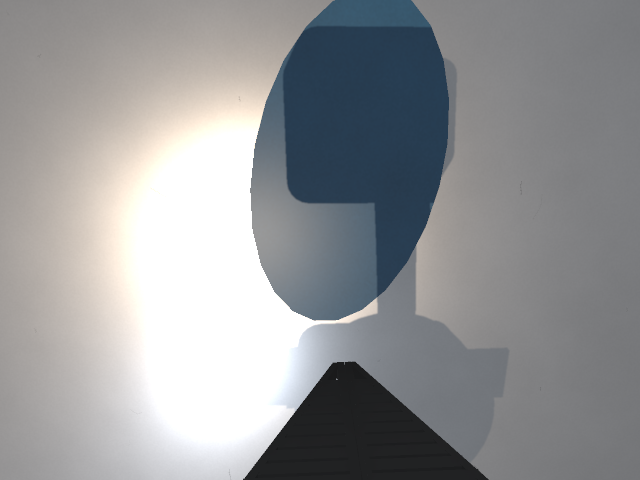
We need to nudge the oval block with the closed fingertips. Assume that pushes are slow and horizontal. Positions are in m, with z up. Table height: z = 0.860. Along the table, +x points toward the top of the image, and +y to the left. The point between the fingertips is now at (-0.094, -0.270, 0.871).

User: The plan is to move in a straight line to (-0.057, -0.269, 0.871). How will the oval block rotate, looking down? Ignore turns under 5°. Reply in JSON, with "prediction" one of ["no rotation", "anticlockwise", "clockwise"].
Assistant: {"prediction": "no rotation"}

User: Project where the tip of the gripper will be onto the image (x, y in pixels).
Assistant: (342, 267)

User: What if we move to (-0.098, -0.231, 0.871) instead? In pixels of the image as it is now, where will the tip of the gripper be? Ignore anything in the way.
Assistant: (236, 377)

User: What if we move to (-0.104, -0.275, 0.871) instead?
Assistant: (356, 391)

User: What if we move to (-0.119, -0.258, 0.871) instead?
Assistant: (308, 427)

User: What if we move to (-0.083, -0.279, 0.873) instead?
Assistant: (370, 340)

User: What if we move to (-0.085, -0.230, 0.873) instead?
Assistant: (228, 348)

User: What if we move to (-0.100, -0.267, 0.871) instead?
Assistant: (333, 381)

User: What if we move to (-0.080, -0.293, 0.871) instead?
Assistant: (407, 328)
